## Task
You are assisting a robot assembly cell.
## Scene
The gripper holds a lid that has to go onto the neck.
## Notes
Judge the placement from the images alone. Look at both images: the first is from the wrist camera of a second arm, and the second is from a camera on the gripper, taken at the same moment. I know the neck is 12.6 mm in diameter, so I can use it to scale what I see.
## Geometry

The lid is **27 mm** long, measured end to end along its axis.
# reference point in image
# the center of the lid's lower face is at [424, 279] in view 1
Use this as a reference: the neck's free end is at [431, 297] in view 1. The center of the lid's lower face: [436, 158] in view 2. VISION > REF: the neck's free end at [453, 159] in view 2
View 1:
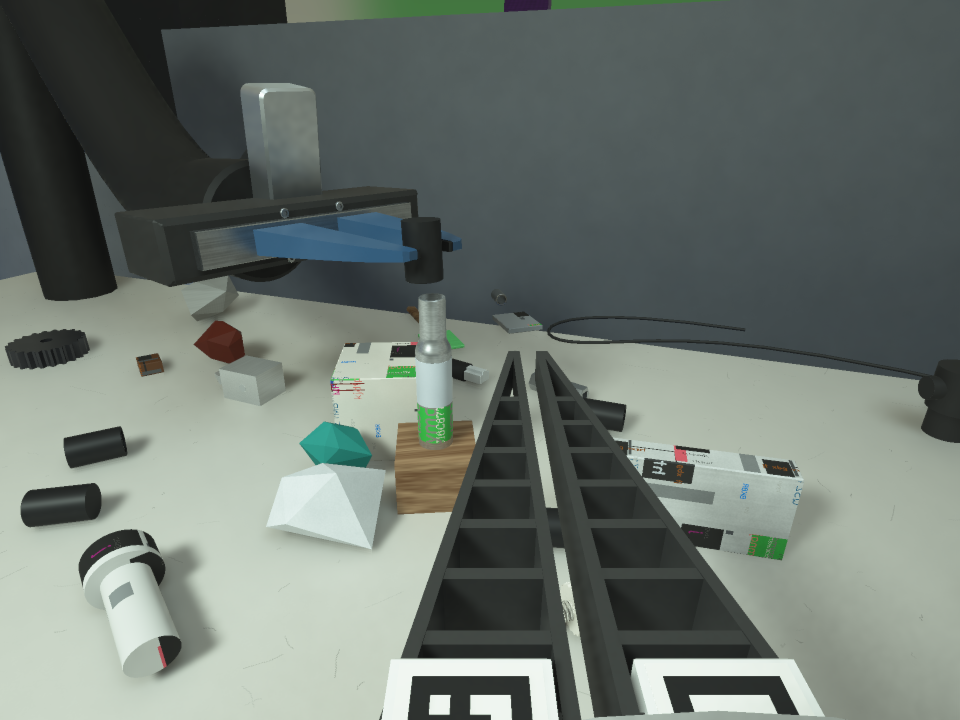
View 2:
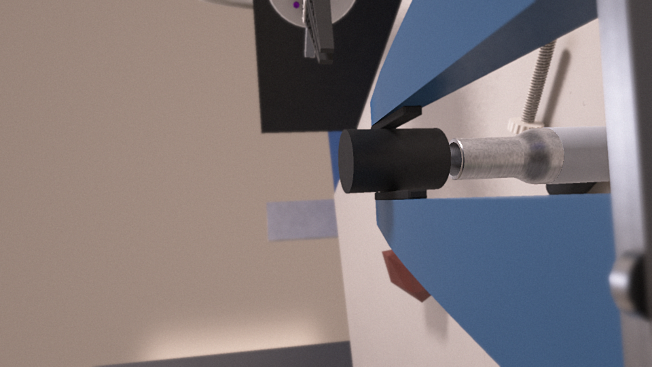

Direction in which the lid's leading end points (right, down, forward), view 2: [0.98, -0.04, 0.19]
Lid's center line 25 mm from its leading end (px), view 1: [420, 224]
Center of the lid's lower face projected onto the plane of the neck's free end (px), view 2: [460, 157]
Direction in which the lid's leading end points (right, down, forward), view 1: [0.03, 0.93, 0.37]
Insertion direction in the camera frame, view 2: [0.99, -0.04, 0.14]
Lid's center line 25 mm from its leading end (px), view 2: [352, 161]
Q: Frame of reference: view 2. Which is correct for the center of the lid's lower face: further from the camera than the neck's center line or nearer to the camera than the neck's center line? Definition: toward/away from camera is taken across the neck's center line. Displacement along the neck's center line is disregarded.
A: Nearer
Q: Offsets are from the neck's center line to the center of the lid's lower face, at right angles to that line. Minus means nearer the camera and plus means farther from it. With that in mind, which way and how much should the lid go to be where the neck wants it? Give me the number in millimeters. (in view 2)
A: +4.6 mm
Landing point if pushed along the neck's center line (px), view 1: [425, 295]
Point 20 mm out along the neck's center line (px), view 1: [430, 253]
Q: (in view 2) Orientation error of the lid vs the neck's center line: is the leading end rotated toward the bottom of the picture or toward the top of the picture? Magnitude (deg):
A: 0 deg
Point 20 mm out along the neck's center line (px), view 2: [389, 161]
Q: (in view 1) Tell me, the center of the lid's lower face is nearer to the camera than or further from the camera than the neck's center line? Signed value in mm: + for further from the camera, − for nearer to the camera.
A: 3.4
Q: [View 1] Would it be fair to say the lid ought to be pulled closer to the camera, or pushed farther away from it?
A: pulled
